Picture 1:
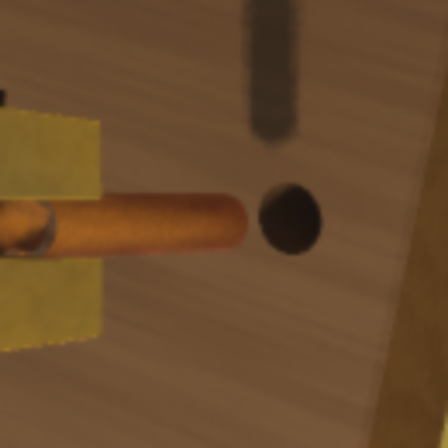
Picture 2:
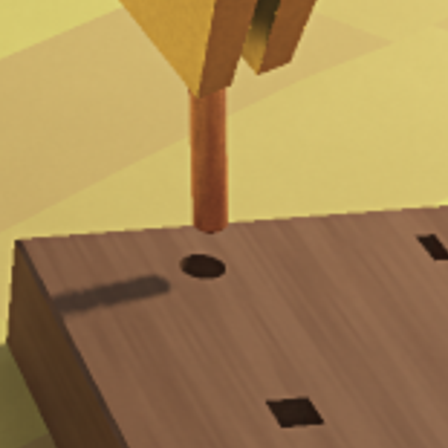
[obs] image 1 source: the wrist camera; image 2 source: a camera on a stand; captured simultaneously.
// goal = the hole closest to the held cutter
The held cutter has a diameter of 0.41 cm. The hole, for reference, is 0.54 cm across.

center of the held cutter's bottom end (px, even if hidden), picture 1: (226, 222)
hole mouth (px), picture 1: (290, 218)
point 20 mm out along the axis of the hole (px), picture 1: (138, 266)
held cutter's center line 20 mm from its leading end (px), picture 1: (59, 225)
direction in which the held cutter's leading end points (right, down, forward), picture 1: [0.49, -0.09, 0.87]
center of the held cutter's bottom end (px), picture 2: (210, 225)
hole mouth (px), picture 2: (202, 266)
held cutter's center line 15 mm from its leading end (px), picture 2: (207, 113)
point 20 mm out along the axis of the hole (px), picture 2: (221, 113)
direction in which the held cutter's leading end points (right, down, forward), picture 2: [0.08, 0.86, 0.50]
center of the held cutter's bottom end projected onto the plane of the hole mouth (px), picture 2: (204, 274)
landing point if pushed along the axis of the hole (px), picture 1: (272, 208)

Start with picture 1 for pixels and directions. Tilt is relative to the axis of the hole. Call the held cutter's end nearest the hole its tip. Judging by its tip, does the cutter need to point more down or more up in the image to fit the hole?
up

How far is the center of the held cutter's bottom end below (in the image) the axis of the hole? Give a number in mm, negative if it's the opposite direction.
-1

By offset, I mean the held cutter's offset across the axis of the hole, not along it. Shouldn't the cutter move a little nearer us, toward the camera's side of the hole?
Yes

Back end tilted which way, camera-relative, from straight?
Toward the camera.

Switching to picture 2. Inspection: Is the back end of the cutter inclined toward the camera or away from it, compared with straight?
The back end is inclined 5° toward the camera.
